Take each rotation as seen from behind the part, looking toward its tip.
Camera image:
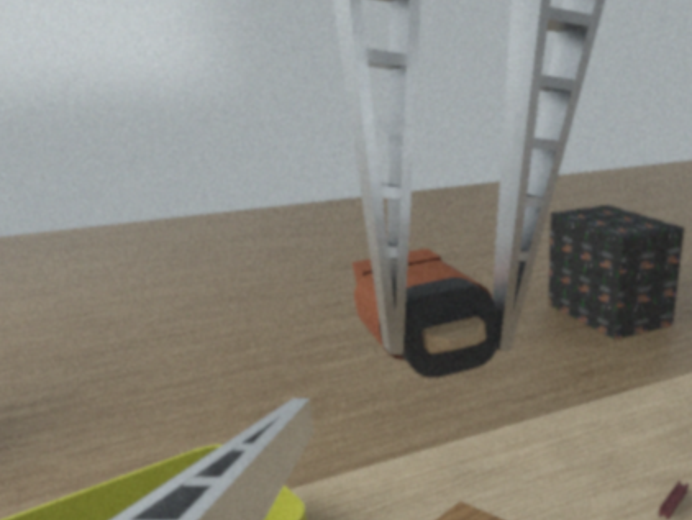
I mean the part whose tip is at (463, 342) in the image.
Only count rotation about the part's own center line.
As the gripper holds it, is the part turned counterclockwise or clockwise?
Clockwise
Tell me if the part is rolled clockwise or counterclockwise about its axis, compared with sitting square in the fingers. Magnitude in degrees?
12° clockwise
